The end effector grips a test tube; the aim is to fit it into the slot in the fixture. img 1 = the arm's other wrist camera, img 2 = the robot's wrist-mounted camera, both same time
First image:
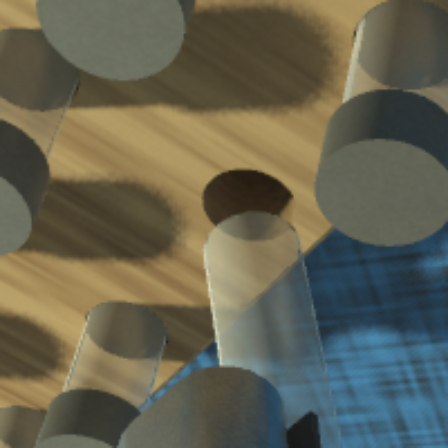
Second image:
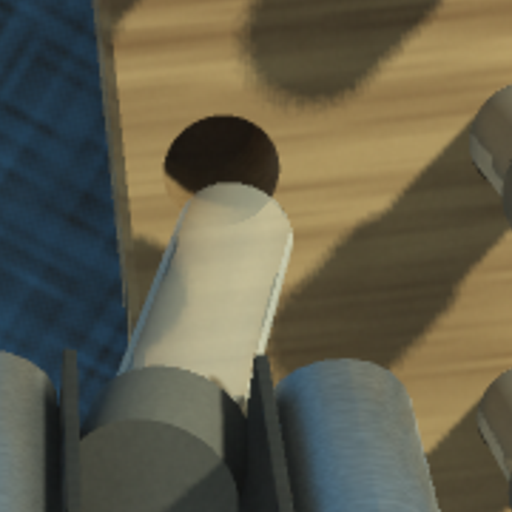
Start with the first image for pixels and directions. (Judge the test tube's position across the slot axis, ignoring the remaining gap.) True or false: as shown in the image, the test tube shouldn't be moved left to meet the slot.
False

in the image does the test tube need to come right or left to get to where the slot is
left

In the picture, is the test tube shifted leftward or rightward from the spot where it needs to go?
It's shifted rightward.

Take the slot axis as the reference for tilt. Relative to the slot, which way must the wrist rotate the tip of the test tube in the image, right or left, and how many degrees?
Right, 17 degrees

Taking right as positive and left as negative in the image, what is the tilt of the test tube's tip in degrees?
-17°

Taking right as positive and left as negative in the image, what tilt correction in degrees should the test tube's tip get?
17°

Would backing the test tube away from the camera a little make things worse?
No

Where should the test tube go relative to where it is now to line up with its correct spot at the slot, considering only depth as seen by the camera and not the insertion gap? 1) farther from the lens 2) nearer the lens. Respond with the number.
1

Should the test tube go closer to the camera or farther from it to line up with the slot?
Farther
